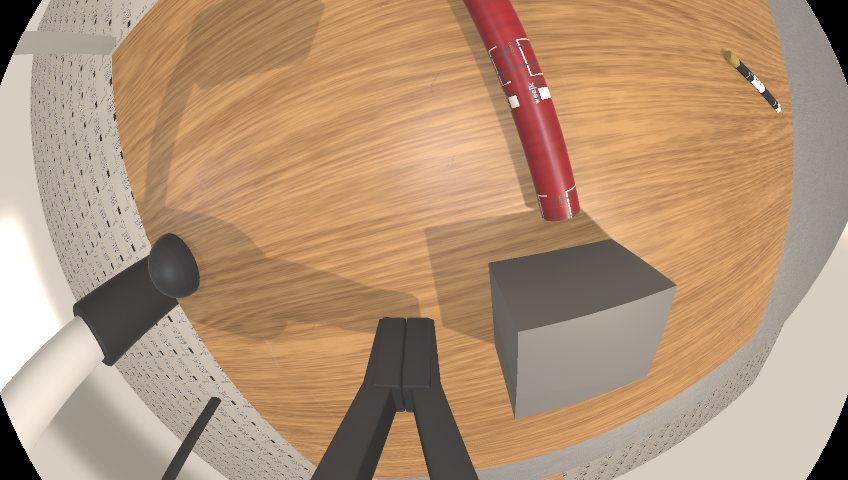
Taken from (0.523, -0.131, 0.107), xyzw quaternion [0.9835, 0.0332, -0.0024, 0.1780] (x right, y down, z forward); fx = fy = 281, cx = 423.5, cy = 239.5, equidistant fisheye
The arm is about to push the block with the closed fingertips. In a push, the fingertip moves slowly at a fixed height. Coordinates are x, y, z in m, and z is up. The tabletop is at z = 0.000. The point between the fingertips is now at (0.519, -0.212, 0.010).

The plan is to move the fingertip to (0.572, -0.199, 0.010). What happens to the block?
It slides along with almost no turn.
